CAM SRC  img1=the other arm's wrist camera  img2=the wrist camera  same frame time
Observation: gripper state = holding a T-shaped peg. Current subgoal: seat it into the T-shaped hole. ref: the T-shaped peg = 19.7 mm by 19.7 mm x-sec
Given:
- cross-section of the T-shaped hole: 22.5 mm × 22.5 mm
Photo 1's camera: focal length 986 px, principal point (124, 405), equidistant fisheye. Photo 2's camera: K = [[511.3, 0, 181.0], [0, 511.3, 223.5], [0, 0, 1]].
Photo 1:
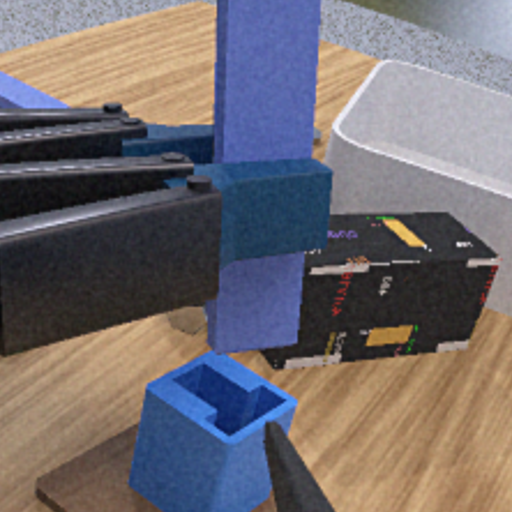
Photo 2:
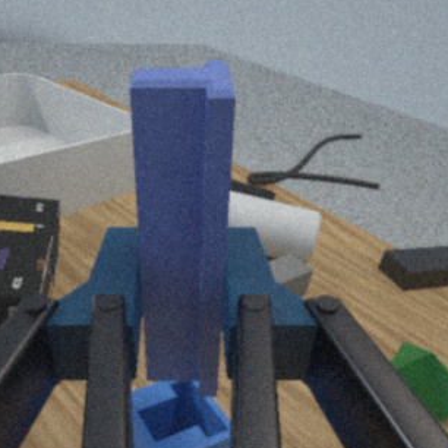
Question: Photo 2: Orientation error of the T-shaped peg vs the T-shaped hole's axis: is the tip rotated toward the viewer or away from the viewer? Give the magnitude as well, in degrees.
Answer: 7° away
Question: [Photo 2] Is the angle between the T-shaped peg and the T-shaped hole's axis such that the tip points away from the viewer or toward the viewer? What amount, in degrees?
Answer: 7° away
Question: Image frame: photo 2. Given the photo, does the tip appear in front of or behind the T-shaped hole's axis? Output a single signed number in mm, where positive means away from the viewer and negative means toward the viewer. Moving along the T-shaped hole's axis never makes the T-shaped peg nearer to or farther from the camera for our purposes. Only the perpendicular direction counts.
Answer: 1.1
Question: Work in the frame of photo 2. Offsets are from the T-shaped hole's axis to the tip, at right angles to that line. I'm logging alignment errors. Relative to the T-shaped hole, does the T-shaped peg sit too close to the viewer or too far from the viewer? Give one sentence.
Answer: It sits too far from the viewer.
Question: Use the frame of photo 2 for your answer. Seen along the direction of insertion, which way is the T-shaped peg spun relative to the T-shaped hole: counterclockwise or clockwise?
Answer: It's spun clockwise.
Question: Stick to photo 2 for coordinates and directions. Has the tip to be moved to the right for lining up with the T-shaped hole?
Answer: Yes
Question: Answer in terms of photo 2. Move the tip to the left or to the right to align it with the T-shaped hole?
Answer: Right
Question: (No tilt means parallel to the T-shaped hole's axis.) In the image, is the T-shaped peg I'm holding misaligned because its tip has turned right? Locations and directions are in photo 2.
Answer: Yes
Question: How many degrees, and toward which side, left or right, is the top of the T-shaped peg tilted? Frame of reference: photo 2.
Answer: 8 degrees, left
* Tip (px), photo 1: (240, 333)
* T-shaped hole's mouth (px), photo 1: (223, 394)
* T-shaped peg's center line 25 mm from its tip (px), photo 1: (245, 231)
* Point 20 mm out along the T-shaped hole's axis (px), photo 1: (239, 324)
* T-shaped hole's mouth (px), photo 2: (178, 413)
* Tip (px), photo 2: (181, 370)
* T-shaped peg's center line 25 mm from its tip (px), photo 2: (181, 308)
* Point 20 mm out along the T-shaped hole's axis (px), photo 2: (188, 365)
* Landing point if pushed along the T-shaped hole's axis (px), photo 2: (173, 409)
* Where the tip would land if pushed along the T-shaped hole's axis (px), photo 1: (226, 390)
